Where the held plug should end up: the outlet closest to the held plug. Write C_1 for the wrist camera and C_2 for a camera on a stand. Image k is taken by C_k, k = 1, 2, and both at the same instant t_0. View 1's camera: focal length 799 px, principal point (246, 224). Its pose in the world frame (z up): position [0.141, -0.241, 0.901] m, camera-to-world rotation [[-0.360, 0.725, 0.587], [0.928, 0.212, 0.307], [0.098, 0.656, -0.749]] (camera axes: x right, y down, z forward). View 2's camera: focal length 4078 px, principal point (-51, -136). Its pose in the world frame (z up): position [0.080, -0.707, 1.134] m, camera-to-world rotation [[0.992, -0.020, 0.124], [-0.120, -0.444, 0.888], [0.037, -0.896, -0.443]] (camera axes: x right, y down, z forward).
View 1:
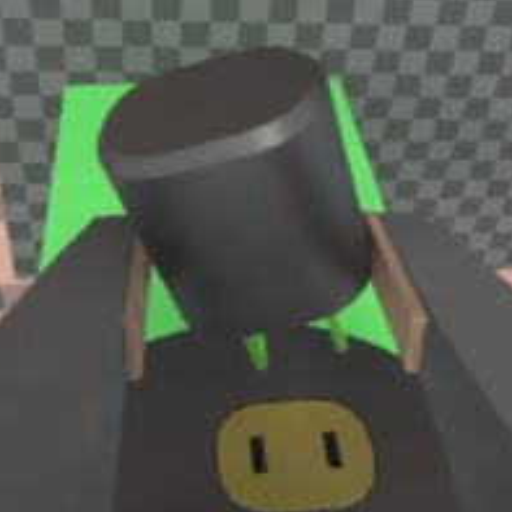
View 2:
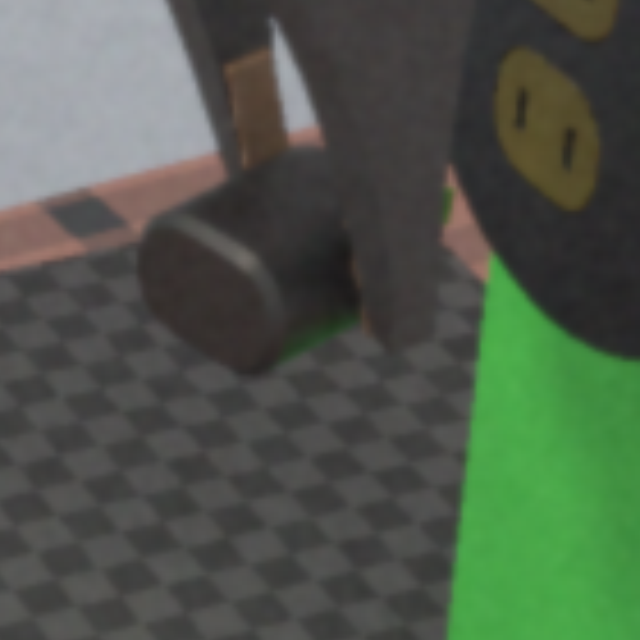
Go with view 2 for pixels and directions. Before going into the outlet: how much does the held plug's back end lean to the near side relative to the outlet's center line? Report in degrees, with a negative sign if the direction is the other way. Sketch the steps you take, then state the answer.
If it were straight, the held plug would be seen about 60° from end-on
It's seen about 46° from end-on
Its back end leans 60 - 46 = 14° to the near side, so its tip points to the far side
Final answer: 14
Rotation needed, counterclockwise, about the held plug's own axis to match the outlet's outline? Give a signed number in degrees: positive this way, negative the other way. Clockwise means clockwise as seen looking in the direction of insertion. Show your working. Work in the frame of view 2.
Across its tip, its midline runs from (382, 164) to (454, 205)
Matched to the outlet, that would run from (381, 166) to (454, 203)
So it's rolled about 3° clockwise
Final answer: 3
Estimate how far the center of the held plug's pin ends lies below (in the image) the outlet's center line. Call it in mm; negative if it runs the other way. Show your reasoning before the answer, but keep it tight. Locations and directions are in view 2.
Tip at (417, 185), outlet at (544, 129)
Gap along the axis ≈ 22.4 mm
Pushed straight in, it lands at (541, 155)
Its miss has a component of 25.1 px toward the bottom of the picture
Scale that way ≈ 6.58 px/mm
Offset = 25.1 / 6.58 = 3.8 mm
Final answer: 3.8
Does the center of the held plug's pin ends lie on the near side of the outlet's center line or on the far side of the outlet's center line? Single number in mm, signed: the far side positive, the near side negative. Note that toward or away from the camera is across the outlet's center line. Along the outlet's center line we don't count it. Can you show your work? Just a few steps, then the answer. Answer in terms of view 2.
View 2: tip at (417, 185), outlet at (544, 129)
View 1: tip at (300, 345), outlet at (295, 451)
Let g be the gap along the axis, d the offset away from view 2's camera, and s the offset downward in view 2
s ≈ 3.8 mm
In view 2 it looks 20.5 mm out along the axis: 0.85 g + 0.53 d = 20.5
In view 1 it looks -1.1 mm across the axis (right is positive): 0.65 d - 0.76 s = -1.1
Solving: g = 22.4 mm, d = 2.8 mm
Final answer: 2.8
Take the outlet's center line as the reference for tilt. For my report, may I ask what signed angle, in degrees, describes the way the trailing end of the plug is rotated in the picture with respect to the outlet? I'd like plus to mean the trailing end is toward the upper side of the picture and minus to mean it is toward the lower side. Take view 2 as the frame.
-10°
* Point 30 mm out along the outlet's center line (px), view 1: (308, 336)
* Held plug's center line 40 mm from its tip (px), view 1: (225, 151)
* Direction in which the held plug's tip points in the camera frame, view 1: [0.28, 0.70, 0.65]
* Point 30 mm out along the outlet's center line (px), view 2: (377, 168)
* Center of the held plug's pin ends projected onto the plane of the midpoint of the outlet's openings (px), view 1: (291, 428)
